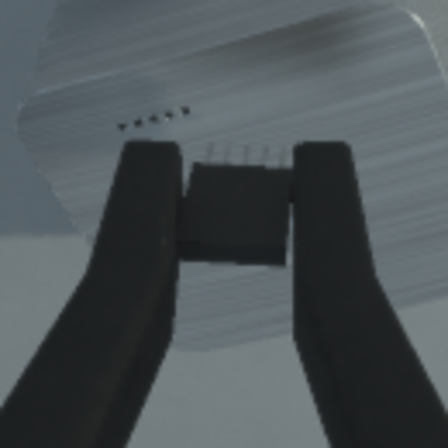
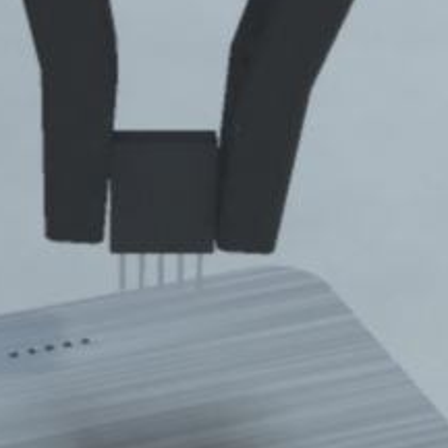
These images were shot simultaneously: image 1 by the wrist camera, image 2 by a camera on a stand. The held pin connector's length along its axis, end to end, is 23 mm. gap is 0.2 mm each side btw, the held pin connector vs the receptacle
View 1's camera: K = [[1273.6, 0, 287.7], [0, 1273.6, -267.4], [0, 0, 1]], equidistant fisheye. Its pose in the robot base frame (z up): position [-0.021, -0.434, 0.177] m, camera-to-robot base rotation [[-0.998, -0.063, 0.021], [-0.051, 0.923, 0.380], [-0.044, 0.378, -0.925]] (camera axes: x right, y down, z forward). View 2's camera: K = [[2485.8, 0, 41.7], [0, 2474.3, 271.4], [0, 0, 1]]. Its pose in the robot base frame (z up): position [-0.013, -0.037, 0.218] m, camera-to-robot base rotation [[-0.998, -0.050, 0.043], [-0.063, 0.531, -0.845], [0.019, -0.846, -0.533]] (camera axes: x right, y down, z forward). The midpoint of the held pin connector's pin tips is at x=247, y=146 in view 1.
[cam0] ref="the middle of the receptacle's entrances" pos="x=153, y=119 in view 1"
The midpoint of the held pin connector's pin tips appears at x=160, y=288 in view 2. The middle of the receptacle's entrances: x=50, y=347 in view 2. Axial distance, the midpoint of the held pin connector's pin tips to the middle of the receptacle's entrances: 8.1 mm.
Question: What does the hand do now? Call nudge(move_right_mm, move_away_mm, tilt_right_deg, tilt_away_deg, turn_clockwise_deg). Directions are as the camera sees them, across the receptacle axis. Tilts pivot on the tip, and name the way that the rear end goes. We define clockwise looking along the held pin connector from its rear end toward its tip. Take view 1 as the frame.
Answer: nudge(-13.9, 4.8, 2, 3, -21)
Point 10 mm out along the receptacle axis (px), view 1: x=144, y=164
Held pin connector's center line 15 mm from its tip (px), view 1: x=236, y=215
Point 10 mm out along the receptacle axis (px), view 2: x=51, y=284
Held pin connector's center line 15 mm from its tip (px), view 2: x=162, y=188
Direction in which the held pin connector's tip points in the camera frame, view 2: [0.00, 0.87, 0.49]
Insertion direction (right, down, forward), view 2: [-0.02, 0.85, 0.53]
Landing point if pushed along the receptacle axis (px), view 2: x=157, y=338
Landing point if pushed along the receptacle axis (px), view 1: x=251, y=110
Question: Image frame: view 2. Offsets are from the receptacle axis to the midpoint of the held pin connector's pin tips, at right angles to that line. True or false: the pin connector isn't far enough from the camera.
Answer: False
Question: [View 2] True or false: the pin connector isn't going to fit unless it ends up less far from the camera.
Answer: True
